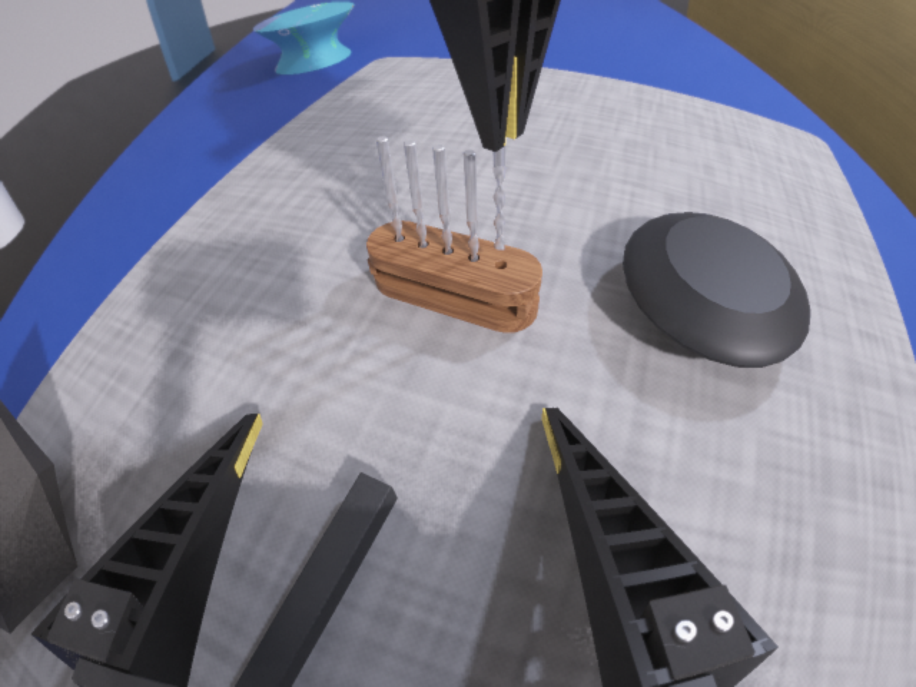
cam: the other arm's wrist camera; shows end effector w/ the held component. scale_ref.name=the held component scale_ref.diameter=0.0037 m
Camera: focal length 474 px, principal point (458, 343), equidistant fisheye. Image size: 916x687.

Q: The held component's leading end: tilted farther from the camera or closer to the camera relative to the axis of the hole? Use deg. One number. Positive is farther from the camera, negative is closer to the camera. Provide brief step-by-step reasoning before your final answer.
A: Leading end at (498, 248)
30 mm back along its center line: (499, 165)
If it were straight, that would be at (499, 168)
The difference has a component of 2.7 px farther from the camera
At about 1.81 px/mm, that's 2.7 / 1.81 = 1.5 mm
Its back end leans asin(1.5 / 30) = 3° that way, so its leading end points closer to the camera
Answer: -3
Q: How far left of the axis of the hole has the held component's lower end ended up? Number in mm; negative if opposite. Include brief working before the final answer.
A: Leading end at (498, 248), hole at (500, 264)
Gap along the axis ≈ 9.1 mm
Pushed straight in, it lands at (498, 268)
Its miss has a component of 2.1 px left
Scale that way ≈ 2.98 px/mm
Offset = 2.1 / 2.98 = 0.7 mm
Answer: 0.7
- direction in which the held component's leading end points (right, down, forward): [0.05, 0.65, 0.76]
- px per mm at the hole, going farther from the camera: 2.0
